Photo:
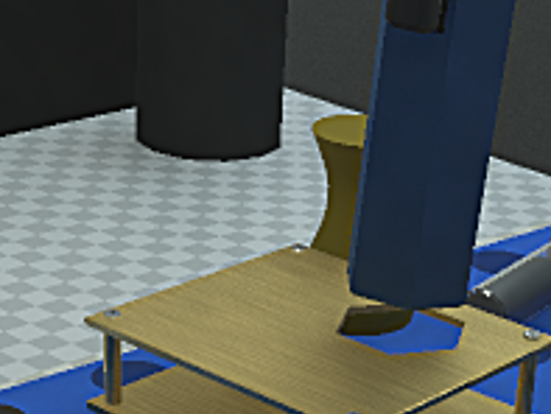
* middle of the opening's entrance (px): (401, 327)
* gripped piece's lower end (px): (404, 291)
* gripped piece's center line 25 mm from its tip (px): (417, 204)
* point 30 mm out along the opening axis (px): (409, 227)
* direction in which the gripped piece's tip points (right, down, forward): [-0.13, 0.88, 0.45]
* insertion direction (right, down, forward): [-0.07, 0.85, 0.52]
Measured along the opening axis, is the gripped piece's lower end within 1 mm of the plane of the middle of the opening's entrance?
no
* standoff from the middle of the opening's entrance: 11.2 mm
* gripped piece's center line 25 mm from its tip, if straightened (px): (411, 206)
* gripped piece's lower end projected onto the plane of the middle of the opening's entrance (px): (401, 327)
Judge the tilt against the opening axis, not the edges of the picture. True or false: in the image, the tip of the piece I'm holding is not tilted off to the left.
False
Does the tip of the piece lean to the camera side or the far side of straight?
It leans to the camera side, by 4°.
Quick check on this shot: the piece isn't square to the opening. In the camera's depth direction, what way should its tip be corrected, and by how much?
Away from the camera, 4°
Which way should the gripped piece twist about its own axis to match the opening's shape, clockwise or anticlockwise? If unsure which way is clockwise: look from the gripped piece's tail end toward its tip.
clockwise
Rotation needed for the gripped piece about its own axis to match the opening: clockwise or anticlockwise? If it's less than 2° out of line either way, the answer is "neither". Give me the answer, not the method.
clockwise
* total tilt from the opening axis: 6°
